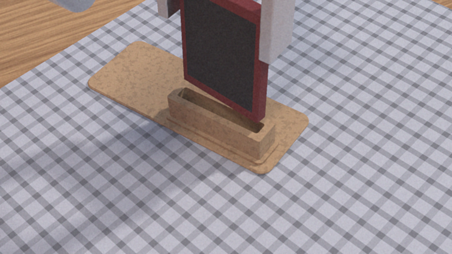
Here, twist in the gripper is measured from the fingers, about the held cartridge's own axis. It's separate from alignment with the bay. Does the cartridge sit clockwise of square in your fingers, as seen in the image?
Yes
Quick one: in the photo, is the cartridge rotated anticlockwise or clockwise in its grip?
It's rotated clockwise in its grip.
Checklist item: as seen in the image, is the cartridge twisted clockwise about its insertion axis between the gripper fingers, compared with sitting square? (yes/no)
Yes
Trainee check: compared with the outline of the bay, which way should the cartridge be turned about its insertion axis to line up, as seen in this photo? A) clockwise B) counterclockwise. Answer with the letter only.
B
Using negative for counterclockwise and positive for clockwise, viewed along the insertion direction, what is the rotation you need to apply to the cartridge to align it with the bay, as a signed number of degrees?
-6°
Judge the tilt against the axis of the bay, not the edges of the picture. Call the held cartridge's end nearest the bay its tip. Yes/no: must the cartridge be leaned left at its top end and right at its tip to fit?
yes
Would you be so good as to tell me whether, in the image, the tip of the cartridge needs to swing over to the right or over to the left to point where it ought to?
It needs to swing 3° over to the right.
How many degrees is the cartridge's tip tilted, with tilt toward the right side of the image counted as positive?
-3°
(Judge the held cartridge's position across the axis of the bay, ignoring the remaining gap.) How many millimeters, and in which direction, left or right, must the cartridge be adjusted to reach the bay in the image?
2 mm, left
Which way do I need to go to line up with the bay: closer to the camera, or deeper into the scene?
Closer to the camera.
